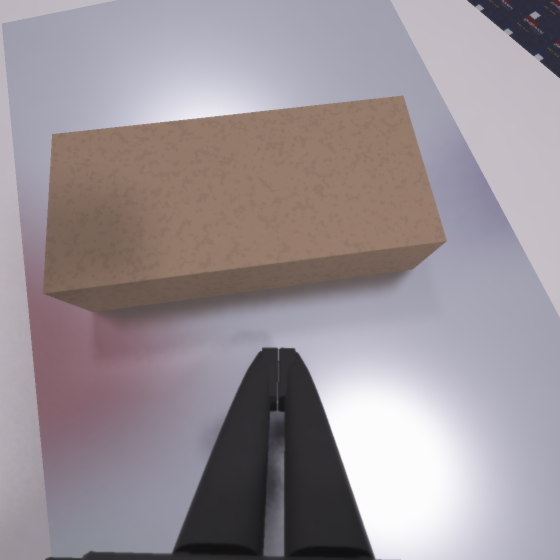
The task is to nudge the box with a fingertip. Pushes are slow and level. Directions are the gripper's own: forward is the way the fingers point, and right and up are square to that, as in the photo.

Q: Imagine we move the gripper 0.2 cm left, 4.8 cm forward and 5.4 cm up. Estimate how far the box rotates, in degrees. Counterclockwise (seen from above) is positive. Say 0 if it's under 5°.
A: 14
